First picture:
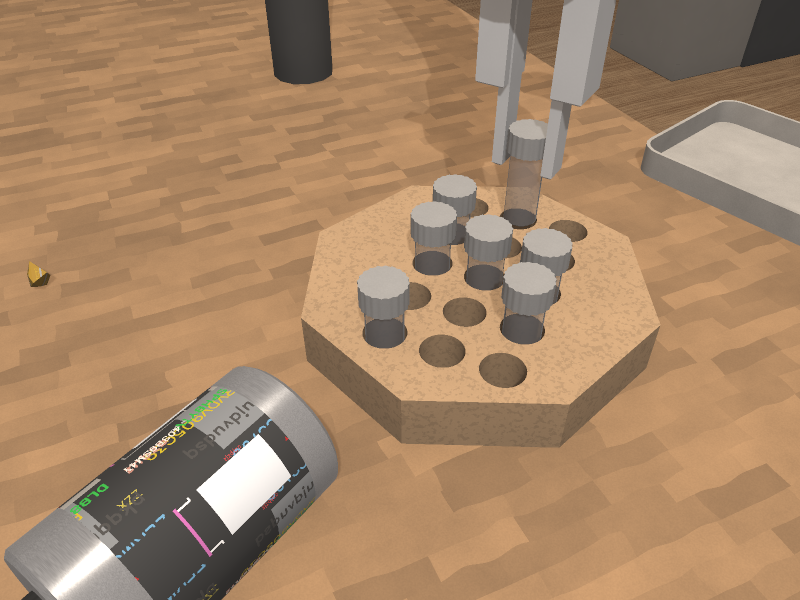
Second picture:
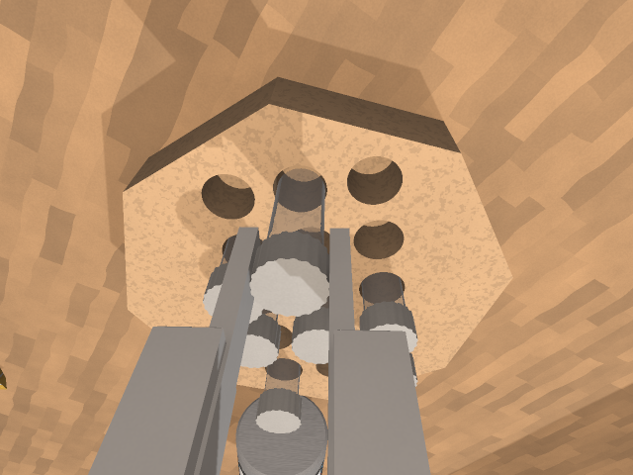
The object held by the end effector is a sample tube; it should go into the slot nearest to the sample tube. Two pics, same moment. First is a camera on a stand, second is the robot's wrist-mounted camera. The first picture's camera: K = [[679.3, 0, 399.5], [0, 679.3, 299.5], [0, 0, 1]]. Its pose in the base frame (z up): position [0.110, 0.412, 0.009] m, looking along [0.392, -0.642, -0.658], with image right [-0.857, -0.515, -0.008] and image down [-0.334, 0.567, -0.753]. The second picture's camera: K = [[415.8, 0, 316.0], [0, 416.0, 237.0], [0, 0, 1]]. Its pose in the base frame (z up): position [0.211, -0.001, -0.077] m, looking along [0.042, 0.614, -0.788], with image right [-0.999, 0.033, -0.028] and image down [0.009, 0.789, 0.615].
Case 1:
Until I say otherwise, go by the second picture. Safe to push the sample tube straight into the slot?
Yes. It's lined up and straight, so slide it straight in.
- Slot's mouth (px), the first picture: [518, 218]
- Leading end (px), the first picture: [519, 218]
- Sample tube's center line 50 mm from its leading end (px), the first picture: [529, 141]
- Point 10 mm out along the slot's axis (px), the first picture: [519, 204]
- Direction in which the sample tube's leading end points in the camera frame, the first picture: [0.01, 0.76, 0.65]
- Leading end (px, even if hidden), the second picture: [301, 188]
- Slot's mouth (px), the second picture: [300, 189]
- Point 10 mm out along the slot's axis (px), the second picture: [298, 203]
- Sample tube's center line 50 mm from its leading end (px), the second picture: [291, 271]
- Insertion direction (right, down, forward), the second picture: [0.03, -0.61, 0.79]
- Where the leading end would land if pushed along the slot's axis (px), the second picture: [301, 188]
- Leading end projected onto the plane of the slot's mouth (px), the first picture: [519, 218]
